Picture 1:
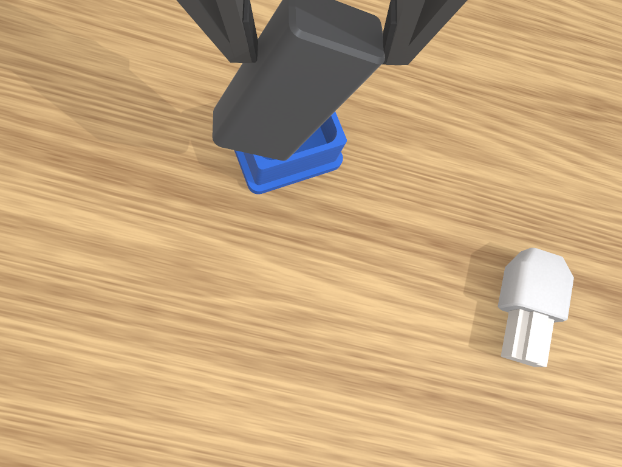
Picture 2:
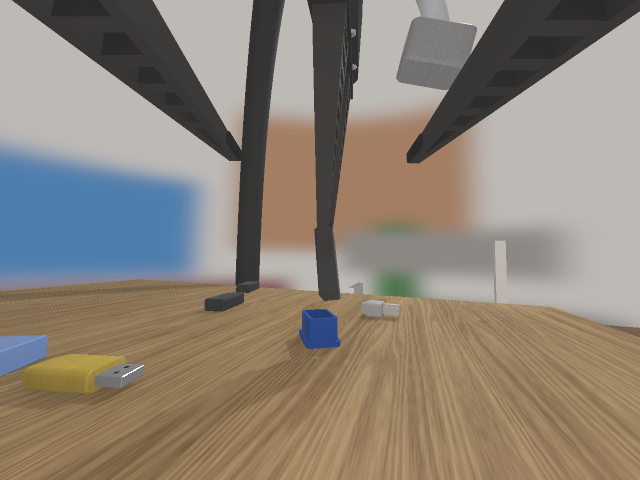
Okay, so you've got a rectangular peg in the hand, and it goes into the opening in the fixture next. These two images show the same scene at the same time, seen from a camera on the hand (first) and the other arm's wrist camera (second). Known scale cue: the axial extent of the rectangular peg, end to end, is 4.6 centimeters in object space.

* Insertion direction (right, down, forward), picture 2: [-0.02, 1.00, -0.06]
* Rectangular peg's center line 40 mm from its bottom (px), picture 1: x=324, y=42
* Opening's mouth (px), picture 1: x=293, y=127
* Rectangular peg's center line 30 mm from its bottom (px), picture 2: x=326, y=253
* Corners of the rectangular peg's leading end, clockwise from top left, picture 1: x=215, y=109, x=284, y=126, x=284, y=160, x=214, y=144
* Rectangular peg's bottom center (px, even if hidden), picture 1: x=250, y=135
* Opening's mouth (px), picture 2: x=318, y=313
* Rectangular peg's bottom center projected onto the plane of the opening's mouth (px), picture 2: x=330, y=318
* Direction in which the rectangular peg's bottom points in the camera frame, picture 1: [-0.47, 0.33, 0.82]
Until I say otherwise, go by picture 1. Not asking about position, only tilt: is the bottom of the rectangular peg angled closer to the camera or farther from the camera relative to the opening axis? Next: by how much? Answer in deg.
Closer, 11°
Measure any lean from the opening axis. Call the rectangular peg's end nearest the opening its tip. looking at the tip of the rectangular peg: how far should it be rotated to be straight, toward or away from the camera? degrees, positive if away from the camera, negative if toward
+11°
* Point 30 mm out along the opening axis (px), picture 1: x=309, y=76
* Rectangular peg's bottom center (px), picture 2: x=330, y=297
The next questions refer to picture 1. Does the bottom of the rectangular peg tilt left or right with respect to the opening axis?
Left
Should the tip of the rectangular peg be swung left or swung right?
It should be swung right.
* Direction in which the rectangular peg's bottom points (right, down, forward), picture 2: [0.07, 0.92, -0.40]
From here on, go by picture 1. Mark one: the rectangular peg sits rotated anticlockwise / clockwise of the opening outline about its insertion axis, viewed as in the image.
clockwise
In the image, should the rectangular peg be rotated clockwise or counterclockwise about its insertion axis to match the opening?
counterclockwise
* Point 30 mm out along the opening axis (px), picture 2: x=319, y=270
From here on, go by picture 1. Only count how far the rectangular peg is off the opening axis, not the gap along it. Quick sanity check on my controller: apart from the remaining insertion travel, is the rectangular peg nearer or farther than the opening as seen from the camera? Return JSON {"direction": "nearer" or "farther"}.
{"direction": "nearer"}
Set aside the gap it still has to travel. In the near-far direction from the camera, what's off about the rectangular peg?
It's too near the camera.
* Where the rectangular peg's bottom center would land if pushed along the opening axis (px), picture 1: x=248, y=153
